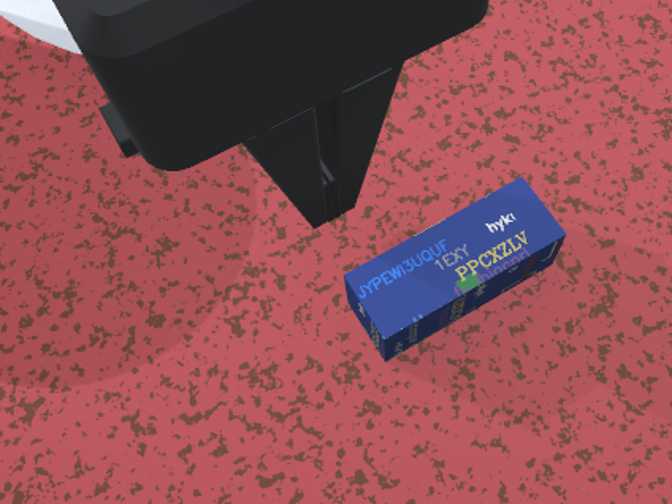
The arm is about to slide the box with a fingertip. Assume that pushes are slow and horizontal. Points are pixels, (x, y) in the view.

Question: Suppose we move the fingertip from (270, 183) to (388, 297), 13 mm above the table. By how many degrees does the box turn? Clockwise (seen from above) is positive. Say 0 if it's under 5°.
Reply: -26
